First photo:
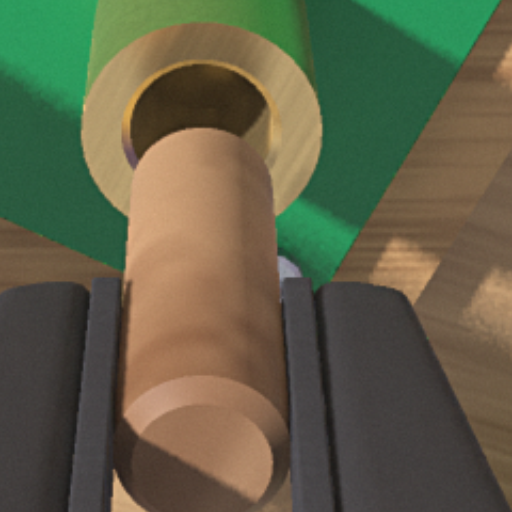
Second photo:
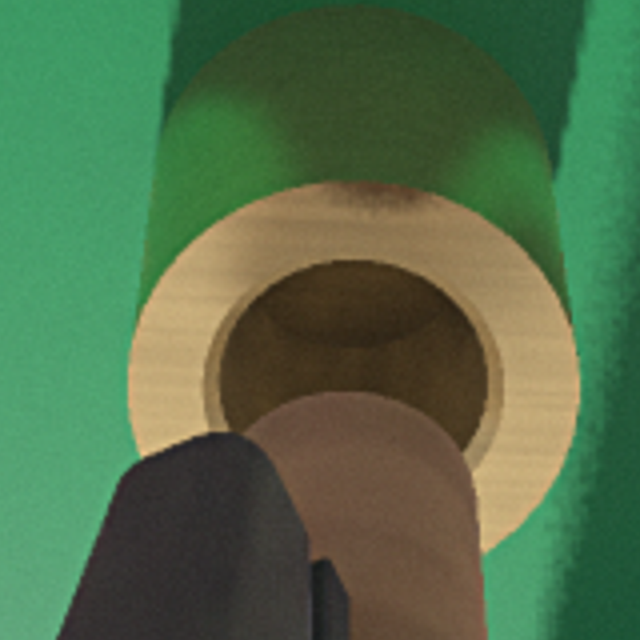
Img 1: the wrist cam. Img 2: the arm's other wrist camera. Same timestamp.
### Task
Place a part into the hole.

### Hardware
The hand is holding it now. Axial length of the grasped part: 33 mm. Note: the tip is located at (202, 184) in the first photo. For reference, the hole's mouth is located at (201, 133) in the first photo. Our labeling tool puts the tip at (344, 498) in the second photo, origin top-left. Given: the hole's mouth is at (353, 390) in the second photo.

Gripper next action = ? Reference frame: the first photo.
It's lined up and straight, so slide it straight in.
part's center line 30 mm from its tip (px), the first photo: (202, 429)
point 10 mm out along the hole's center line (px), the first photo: (201, 195)
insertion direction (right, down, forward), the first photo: [0.00, -0.34, 0.94]
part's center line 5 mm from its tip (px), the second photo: (345, 561)
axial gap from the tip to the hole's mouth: 9 mm
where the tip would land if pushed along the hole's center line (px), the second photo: (344, 393)
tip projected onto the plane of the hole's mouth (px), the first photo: (201, 128)
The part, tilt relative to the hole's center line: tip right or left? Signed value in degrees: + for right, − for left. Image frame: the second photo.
0.0
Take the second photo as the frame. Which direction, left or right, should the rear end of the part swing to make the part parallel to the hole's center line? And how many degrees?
0.0°
